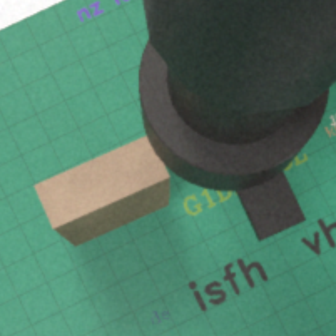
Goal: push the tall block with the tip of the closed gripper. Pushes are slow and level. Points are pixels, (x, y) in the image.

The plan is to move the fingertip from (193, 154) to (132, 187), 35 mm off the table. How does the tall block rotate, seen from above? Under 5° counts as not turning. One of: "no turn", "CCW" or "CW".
no turn
